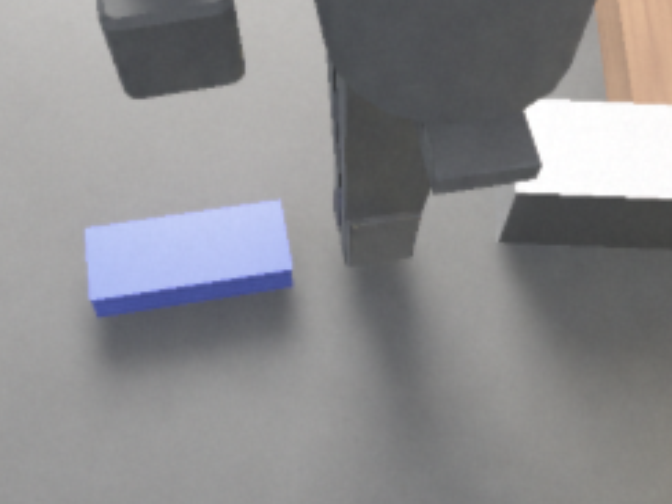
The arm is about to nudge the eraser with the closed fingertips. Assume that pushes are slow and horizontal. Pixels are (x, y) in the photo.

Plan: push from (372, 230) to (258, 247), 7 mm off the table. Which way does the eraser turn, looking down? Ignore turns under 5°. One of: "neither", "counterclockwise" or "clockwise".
neither
